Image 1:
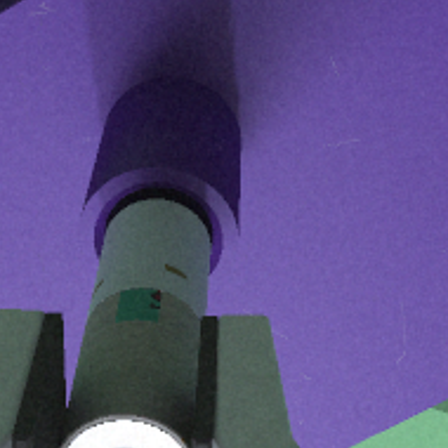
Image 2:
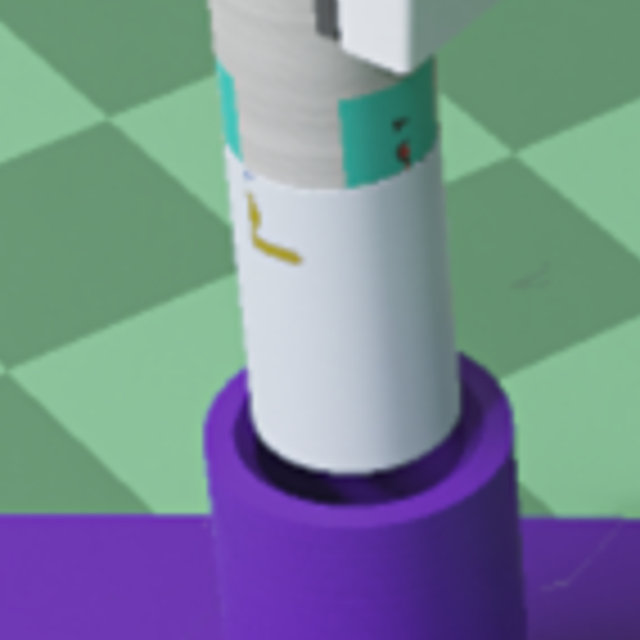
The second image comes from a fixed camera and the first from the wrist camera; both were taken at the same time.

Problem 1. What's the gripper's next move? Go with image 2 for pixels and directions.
It's lined up and straight, so guide it straight in.
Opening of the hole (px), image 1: (158, 240)
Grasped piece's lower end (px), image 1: (157, 245)
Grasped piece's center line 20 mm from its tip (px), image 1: (147, 321)
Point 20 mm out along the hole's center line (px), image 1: (147, 315)
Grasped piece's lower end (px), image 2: (357, 410)
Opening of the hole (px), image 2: (359, 427)
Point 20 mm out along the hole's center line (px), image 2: (338, 197)
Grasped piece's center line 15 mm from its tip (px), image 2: (342, 238)
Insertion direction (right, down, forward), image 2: [-0.06, 0.72, 0.69]
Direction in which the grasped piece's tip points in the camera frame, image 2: [-0.06, 0.72, 0.69]
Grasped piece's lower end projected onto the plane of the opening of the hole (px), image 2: (359, 427)
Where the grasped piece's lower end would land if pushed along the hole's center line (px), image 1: (158, 240)

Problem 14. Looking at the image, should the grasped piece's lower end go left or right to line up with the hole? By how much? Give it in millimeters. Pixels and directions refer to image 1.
0 mm
